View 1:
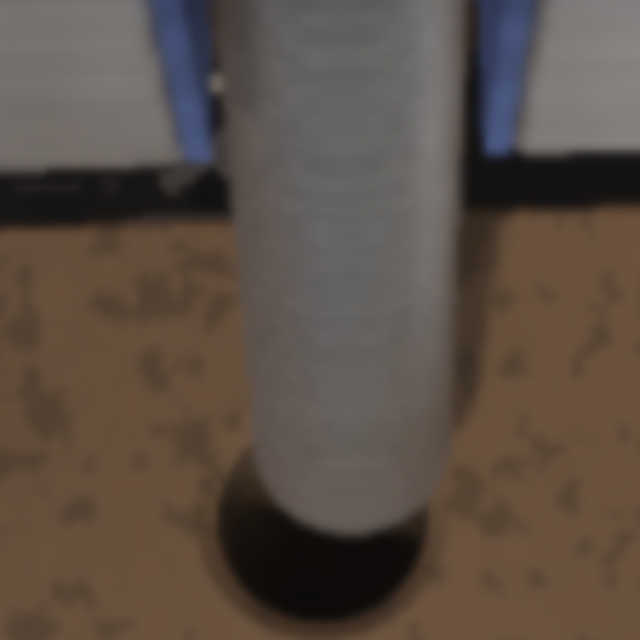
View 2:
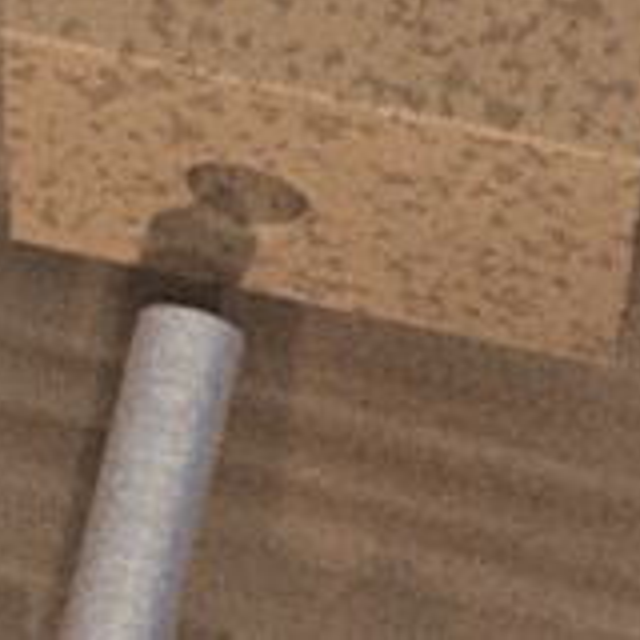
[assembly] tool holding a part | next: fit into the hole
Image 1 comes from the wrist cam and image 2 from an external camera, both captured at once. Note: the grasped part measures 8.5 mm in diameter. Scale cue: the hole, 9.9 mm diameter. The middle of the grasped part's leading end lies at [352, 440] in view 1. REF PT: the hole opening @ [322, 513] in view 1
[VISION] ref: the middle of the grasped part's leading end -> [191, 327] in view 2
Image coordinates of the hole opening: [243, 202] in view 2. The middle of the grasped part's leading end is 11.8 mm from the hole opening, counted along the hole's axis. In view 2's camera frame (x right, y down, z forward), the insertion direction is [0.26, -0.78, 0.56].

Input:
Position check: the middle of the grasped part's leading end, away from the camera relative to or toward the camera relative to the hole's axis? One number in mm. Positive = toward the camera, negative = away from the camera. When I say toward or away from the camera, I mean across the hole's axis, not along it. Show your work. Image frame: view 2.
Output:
View 2: leading end at [191, 327], hole at [243, 202]
View 1: leading end at [352, 440], hole at [322, 513]
Let g be the gap along the axis, d the offset away from view 2's camera, and s the offset to the right in view 2
s ≈ -1.5 mm
In view 2 it looks 10.5 mm out along the axis: 0.88 g + 0.48 d = 10.5
In view 1 it looks 3.0 mm out along the axis: 0.25 g + 0.96 d + 0.15 s = 3.0
Solving: g = 11.8 mm, d = 0.3 mm
Answer: -0.3

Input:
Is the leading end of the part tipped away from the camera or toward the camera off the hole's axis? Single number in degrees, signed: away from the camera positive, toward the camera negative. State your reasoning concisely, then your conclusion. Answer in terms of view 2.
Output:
Leading end at [191, 327]
20 mm back along its center line: [132, 571]
If it were straight, that would be at [132, 557]
The difference has a component of 16.6 px away from the camera
At about 5.53 px/mm, that's 16.6 / 5.53 = 3.0 mm
Its rear end leans asin(3.0 / 20) = 9° that way, so its leading end points toward the camera
Answer: -9

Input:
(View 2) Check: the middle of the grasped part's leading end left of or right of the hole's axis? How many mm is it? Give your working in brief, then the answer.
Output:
Leading end at [191, 327], hole at [243, 202]
Gap along the axis ≈ 11.8 mm
Pushed straight in, it lands at [224, 198]
Its miss has a component of 18.9 px left
Scale that way ≈ 12.68 px/mm
Offset = 18.9 / 12.68 = 1.5 mm
Answer: 1.5 mm left
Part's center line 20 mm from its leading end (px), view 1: [346, 220]
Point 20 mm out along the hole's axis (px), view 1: [313, 389]
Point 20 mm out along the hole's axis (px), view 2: [187, 424]
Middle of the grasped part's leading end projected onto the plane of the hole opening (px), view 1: [354, 510]

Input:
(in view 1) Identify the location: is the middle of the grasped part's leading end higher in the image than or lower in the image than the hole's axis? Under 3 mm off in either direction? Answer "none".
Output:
none
